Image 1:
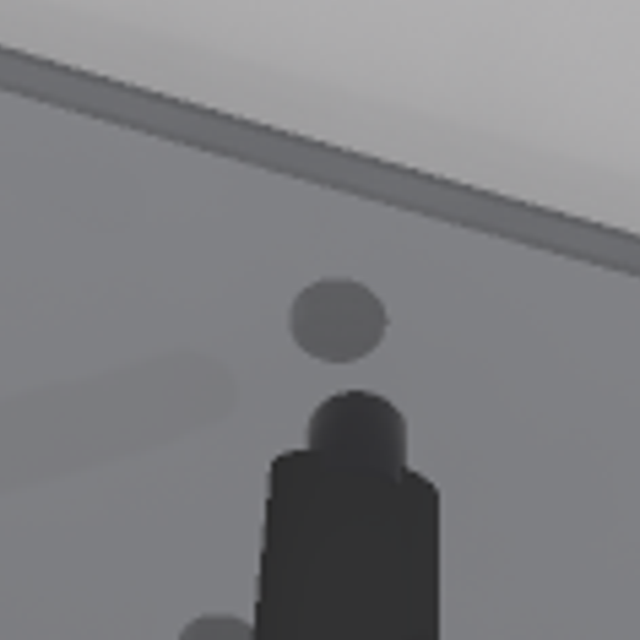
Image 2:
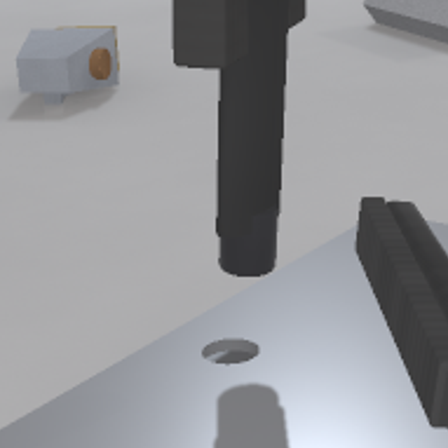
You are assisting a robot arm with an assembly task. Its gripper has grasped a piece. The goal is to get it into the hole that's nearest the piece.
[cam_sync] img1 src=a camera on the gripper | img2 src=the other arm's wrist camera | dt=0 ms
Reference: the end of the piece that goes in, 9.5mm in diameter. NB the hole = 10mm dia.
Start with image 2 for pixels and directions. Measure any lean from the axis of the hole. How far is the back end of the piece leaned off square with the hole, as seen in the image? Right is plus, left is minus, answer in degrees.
5°
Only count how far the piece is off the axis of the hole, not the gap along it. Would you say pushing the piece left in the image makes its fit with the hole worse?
No
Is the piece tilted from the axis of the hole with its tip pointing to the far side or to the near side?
Far side
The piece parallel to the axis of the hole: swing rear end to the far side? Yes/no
Yes
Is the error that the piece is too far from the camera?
Yes
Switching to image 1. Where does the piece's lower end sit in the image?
[357, 428]
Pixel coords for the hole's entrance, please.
[337, 321]
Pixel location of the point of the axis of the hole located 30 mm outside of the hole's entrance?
[330, 490]
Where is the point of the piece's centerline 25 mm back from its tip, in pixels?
[348, 610]
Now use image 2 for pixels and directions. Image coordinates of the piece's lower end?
[247, 265]
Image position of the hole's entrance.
[230, 351]
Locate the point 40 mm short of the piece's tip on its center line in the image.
[254, 28]
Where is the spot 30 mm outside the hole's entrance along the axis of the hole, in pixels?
[219, 184]
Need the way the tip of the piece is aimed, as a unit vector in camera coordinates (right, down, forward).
[0.01, 0.90, 0.44]
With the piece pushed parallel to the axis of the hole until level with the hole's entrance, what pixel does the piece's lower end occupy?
[251, 347]
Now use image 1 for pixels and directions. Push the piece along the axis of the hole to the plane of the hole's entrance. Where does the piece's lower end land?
[359, 347]
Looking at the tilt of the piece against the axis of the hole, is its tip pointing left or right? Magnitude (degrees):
Right, 1°
